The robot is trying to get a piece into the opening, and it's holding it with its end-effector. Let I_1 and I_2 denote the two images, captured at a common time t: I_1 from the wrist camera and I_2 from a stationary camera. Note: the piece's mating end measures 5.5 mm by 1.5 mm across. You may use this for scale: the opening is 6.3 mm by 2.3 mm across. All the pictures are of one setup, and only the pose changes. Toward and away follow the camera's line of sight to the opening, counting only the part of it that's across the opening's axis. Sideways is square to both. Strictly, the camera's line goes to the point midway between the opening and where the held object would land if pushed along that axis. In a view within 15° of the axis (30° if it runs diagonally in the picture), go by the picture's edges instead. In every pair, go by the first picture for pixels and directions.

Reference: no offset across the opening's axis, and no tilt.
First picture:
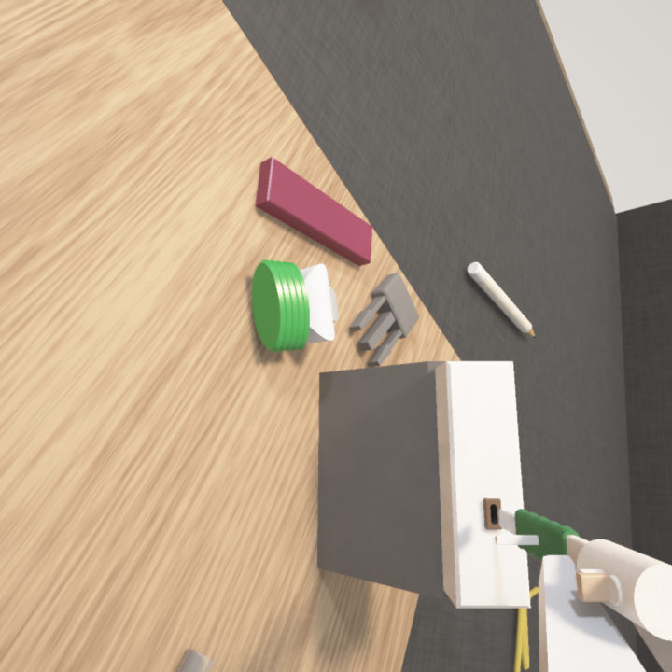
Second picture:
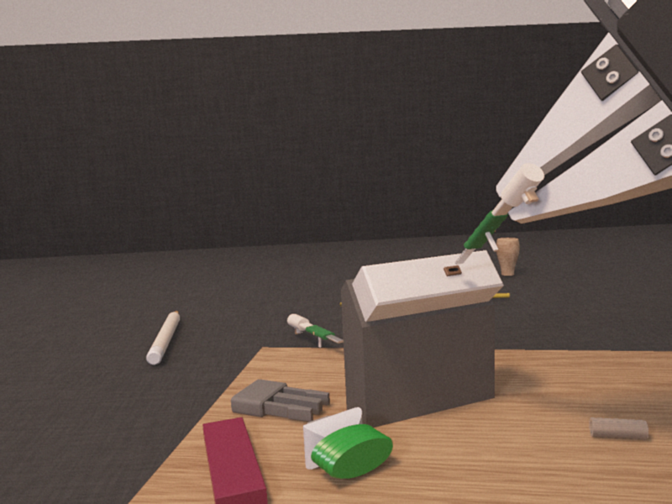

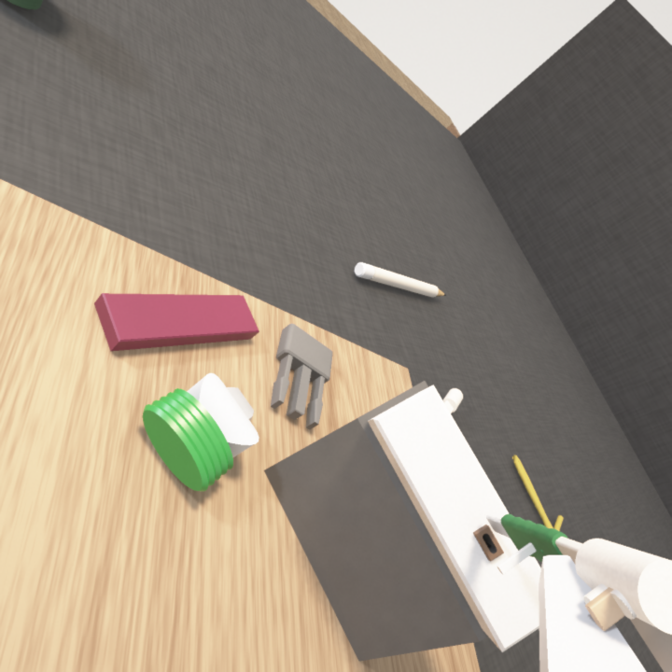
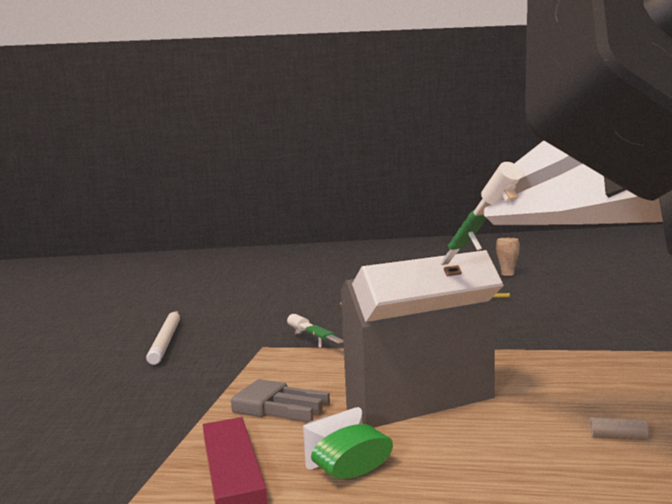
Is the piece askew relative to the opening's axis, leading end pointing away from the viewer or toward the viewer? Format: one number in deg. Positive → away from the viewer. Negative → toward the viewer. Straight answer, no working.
-1
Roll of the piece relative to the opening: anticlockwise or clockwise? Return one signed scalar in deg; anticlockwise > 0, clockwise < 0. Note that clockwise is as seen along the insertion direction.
2
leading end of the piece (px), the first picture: [491, 523]

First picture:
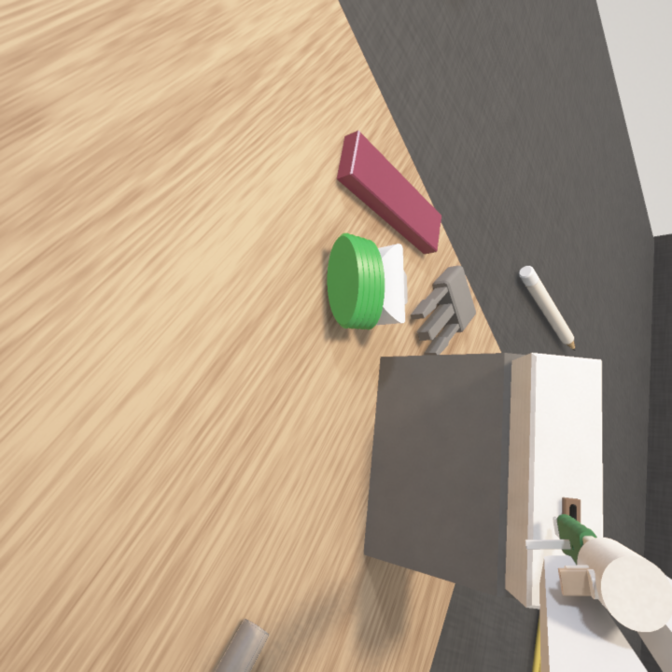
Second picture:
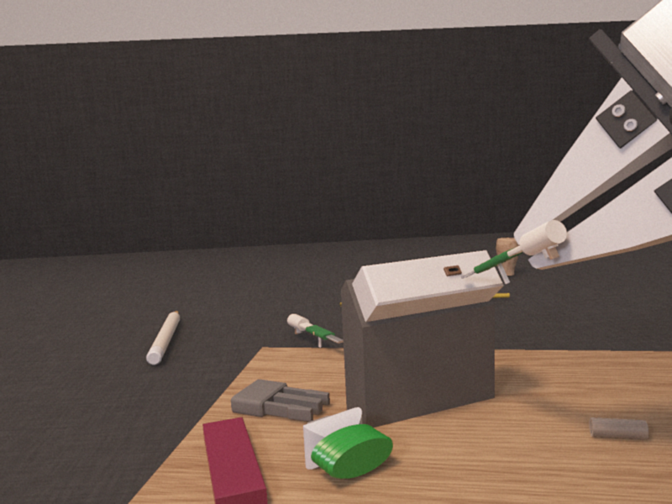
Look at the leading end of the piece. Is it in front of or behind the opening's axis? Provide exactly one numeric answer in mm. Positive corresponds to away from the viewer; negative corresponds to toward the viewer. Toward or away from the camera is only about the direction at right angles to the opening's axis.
-5.0
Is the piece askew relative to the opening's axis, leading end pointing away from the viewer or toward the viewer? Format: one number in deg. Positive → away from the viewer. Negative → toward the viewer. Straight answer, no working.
15
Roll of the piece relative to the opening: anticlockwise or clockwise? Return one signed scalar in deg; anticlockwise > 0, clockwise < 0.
10
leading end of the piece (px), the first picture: [556, 525]

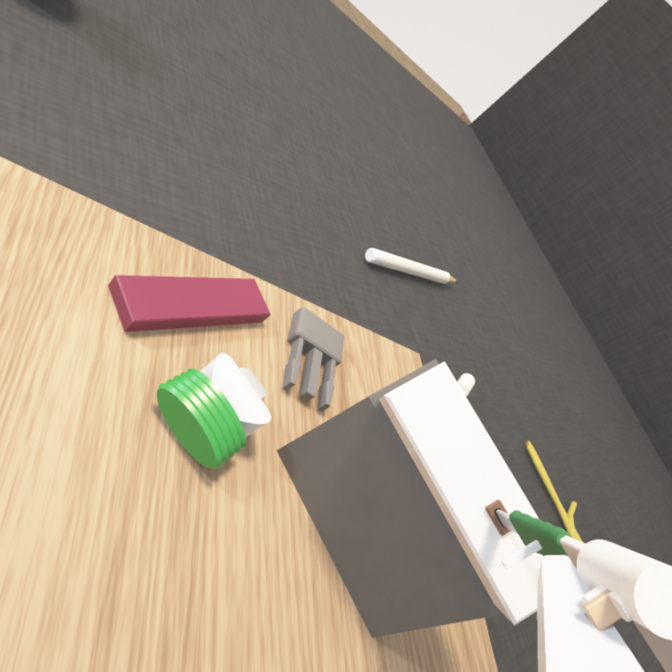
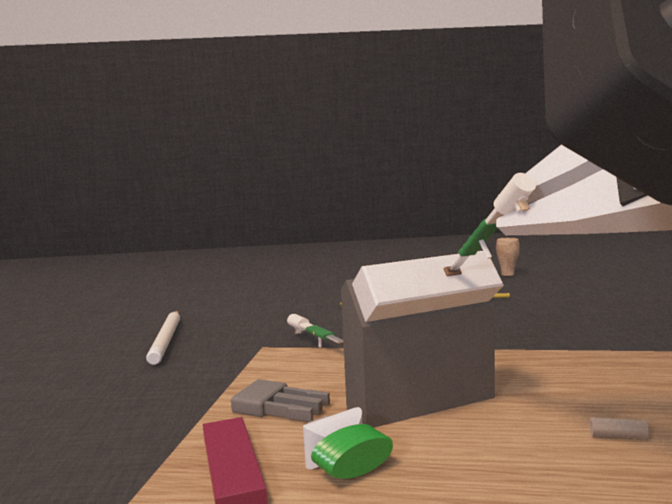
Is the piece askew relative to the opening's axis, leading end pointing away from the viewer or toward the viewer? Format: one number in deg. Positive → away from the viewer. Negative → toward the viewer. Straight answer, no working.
0
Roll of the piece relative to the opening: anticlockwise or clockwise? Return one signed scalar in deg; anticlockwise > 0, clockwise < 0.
0
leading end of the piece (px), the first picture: [501, 518]
